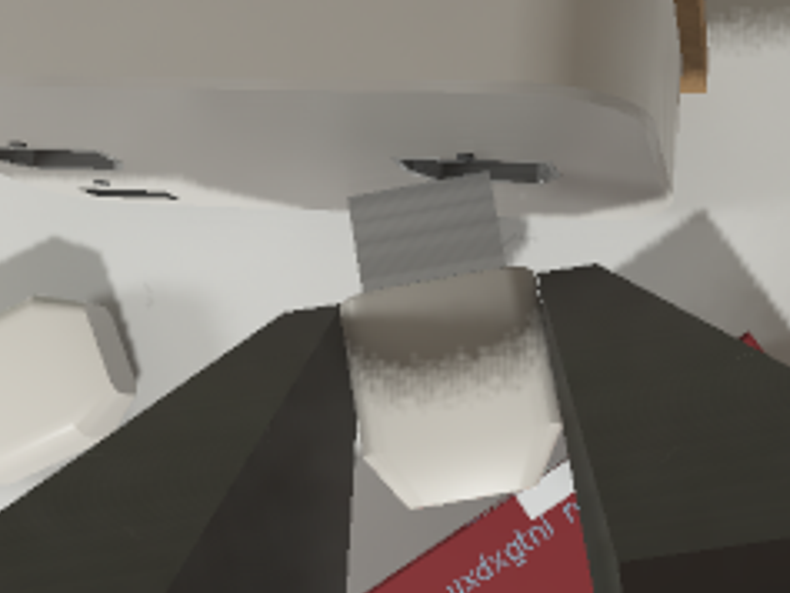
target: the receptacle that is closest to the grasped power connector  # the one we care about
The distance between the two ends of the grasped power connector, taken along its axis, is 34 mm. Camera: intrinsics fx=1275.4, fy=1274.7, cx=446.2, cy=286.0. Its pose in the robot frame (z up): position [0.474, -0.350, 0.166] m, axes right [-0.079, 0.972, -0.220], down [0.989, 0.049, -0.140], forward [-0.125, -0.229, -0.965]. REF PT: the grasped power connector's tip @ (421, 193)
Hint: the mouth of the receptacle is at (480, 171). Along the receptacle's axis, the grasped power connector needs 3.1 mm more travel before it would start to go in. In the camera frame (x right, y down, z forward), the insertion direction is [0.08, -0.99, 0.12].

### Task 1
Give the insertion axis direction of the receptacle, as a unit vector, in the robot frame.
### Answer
[-1.00, 0.00, 0.00]

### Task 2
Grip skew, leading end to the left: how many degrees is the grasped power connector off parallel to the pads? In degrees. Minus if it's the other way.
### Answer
1

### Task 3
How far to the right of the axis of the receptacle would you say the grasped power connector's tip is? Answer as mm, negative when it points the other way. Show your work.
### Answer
Leading end at (421, 193), receptacle at (480, 171)
Gap along the axis ≈ 3.1 mm
Pushed straight in, it lands at (424, 165)
Its miss has a component of 56.4 px to the left
Scale that way ≈ 9.04 px/mm
Offset = 56.4 / 9.04 = 6.2 mm
Final answer: -6.2

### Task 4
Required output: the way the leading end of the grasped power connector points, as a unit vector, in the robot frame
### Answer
[-0.97, -0.25, 0.00]

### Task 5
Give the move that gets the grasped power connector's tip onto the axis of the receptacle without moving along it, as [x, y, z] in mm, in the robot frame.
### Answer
[0.0, 5.9, -2.1]

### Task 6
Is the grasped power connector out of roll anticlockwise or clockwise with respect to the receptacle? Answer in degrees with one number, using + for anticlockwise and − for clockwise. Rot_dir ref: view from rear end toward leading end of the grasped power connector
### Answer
-8

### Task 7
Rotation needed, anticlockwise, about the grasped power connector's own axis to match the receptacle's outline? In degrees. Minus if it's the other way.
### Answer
8

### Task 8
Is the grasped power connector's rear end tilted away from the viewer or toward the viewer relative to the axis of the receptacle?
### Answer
toward

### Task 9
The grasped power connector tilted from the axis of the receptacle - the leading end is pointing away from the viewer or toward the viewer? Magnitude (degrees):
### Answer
away, 3°

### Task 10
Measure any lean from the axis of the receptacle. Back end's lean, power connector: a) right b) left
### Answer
a

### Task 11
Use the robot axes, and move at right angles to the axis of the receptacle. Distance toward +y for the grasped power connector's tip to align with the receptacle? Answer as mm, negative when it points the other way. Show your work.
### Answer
Move to the right ≈ 6.2 mm, along [0.00, 0.97, -0.23]
Move away from the viewer ≈ 0.6 mm, along [0.00, -0.23, -0.97]
y: 6.2 × 0.97 + 0.6 × -0.23 = 5.9 mm
Final answer: 5.9

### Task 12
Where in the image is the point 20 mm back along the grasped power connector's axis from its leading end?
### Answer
(452, 371)

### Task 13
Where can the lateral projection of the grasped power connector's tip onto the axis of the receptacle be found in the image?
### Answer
(478, 199)

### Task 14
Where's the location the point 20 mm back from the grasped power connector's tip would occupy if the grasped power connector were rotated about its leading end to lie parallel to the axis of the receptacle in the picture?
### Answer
(406, 374)

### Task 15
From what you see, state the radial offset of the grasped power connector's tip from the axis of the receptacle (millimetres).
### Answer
6.3 mm
